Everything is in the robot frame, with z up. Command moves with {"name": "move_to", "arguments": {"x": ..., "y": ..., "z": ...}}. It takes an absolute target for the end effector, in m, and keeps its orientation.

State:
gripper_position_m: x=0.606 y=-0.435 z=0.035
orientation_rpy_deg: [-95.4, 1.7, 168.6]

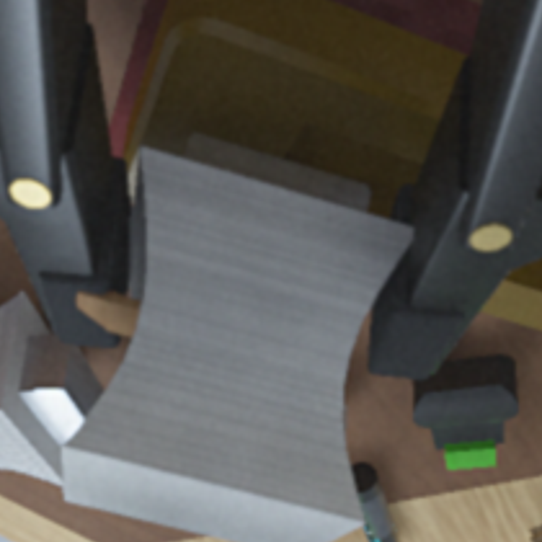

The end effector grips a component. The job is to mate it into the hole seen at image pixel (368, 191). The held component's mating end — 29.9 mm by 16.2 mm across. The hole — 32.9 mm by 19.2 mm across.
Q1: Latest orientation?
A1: [-95.4, 1.7, 168.6]
